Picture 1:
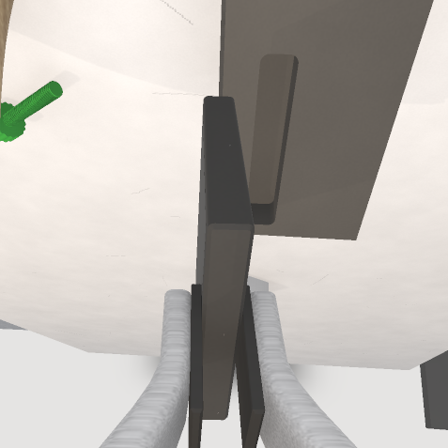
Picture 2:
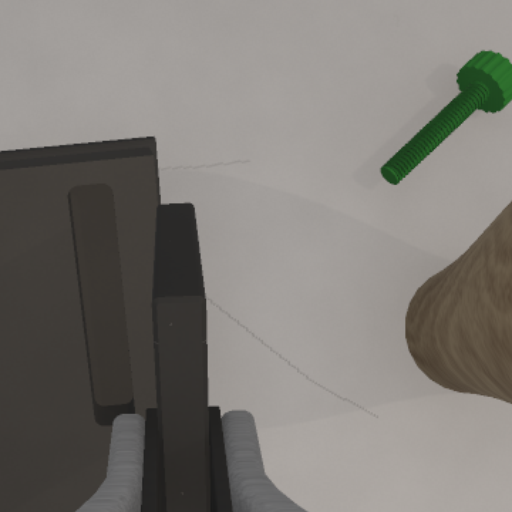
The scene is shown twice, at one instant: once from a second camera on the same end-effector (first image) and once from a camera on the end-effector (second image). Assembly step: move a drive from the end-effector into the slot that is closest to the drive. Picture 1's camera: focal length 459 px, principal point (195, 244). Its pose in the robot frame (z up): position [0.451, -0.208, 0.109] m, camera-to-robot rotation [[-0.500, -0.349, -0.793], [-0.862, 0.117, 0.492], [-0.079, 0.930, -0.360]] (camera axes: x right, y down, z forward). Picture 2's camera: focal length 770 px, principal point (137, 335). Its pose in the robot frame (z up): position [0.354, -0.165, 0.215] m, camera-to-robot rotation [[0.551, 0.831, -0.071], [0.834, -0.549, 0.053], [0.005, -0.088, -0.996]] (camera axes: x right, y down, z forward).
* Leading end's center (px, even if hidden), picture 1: (212, 195)
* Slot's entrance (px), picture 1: (268, 151)
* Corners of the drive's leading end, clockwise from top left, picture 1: (206, 97), (231, 98), (217, 269), (198, 269)
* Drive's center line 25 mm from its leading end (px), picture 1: (215, 252)
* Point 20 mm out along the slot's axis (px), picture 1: (270, 188)
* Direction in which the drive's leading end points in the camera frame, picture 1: [0.00, -0.64, 0.77]
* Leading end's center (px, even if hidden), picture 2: (180, 337)
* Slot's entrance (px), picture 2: (103, 311)
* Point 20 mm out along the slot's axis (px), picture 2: (104, 339)
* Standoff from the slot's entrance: 24.3 mm
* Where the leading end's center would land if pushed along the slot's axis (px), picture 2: (170, 303)
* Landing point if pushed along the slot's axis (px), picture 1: (217, 150)

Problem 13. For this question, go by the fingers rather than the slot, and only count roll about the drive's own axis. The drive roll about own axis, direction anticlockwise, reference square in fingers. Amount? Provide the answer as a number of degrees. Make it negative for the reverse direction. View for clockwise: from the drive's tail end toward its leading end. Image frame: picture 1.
0

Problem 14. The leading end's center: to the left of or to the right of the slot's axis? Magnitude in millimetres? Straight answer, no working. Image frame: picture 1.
16.7 mm left

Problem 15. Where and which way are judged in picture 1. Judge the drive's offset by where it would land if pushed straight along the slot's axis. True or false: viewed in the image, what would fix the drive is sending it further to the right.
True

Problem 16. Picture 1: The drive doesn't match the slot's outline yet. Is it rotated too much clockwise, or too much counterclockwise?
It's rotated too much clockwise.

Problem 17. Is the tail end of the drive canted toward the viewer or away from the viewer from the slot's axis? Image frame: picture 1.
Toward

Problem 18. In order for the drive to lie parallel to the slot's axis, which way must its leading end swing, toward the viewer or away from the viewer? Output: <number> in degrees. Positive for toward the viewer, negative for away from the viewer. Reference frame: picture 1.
4

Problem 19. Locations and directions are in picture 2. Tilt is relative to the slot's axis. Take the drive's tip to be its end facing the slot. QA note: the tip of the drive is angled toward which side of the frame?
Right

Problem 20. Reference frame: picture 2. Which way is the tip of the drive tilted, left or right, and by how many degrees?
Right, 5 degrees
